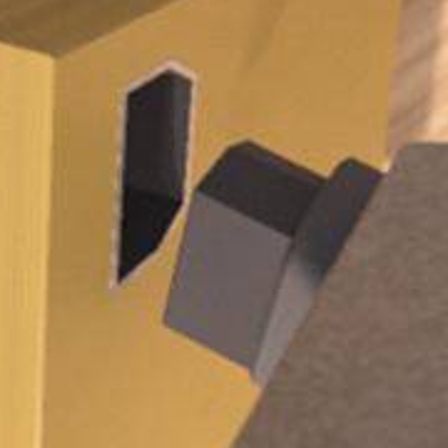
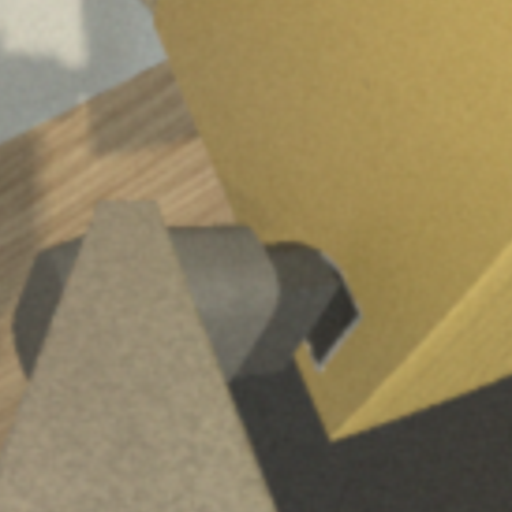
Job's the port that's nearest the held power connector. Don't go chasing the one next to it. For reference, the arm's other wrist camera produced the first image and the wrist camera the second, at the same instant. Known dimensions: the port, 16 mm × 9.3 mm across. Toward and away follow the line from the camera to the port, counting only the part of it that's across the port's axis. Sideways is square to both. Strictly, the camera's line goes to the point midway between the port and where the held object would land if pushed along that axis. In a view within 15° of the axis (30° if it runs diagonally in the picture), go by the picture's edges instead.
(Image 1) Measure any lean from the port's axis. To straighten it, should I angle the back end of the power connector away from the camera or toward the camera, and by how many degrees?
Toward the camera, 12 degrees
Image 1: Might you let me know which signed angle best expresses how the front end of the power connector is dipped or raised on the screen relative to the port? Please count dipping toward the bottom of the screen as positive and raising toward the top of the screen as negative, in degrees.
-9°
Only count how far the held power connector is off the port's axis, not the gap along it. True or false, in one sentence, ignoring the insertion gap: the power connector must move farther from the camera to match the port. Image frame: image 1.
False, it must not move farther from the camera.
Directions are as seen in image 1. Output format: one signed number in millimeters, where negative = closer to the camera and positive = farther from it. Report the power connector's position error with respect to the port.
2.6
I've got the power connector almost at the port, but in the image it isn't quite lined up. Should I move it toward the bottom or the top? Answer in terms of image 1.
top
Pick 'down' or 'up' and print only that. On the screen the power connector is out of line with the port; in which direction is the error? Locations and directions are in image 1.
down
